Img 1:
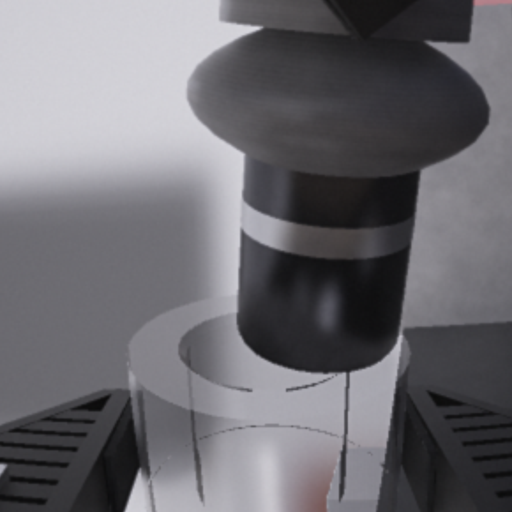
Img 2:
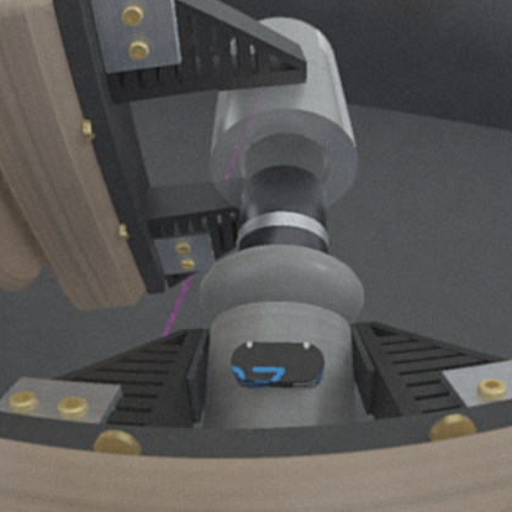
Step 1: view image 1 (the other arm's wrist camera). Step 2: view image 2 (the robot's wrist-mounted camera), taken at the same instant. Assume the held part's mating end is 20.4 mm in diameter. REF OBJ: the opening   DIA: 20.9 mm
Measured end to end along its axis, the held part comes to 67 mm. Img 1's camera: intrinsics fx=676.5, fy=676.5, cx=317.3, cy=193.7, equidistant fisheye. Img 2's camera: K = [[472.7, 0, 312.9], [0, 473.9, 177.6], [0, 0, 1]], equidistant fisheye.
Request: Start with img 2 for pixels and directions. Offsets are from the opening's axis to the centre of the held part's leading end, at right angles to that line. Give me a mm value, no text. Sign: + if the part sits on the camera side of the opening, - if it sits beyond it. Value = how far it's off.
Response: -6.2

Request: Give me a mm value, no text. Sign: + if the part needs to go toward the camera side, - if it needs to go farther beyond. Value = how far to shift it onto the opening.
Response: 6.2

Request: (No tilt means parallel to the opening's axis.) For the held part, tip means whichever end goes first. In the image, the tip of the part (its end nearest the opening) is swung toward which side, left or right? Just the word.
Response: right

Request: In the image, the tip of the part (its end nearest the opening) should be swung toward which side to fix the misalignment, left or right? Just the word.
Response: left

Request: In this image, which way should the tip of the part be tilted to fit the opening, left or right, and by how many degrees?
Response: Left, 4 degrees

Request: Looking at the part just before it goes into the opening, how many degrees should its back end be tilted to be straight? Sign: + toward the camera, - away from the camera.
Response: +3°

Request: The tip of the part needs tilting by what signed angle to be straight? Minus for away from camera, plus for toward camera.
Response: -3°
